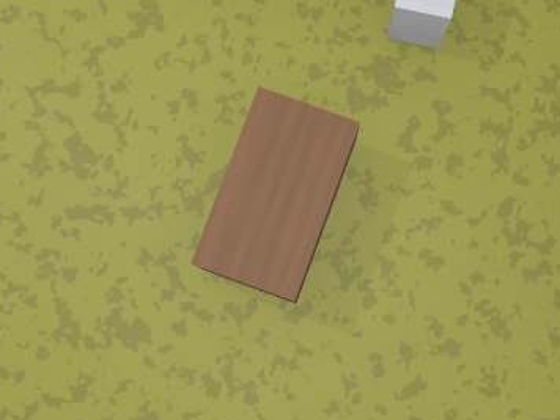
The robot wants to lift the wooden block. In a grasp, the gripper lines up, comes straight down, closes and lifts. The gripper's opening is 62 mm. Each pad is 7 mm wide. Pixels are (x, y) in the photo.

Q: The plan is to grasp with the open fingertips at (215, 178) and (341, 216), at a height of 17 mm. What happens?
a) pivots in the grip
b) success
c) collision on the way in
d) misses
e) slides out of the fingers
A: b
